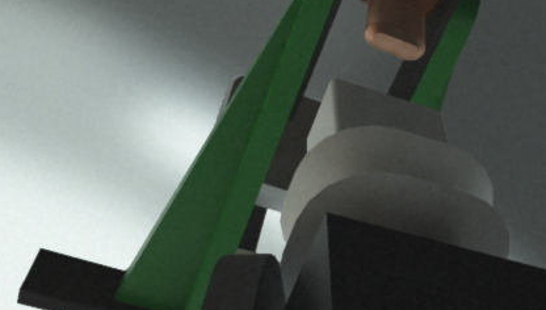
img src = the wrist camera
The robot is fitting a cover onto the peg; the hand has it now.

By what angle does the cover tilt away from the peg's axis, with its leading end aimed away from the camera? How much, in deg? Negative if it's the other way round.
+5
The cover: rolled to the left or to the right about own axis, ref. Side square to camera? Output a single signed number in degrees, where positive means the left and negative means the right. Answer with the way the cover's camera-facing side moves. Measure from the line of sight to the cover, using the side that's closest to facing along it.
-29
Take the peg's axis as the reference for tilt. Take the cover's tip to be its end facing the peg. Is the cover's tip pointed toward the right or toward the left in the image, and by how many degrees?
Toward the left, 6°
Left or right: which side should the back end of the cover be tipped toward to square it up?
Left
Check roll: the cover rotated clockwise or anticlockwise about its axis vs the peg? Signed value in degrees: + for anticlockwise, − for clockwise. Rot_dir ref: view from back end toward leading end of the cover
0
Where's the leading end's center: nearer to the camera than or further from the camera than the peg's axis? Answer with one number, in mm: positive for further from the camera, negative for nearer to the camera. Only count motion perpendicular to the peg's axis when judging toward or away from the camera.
-1.1
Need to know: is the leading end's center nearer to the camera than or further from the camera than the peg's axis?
nearer
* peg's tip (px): [395, 45]
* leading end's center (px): [373, 126]
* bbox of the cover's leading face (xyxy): [305, 75, 442, 173]
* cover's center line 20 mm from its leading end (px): [387, 210]
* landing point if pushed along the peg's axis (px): [378, 38]
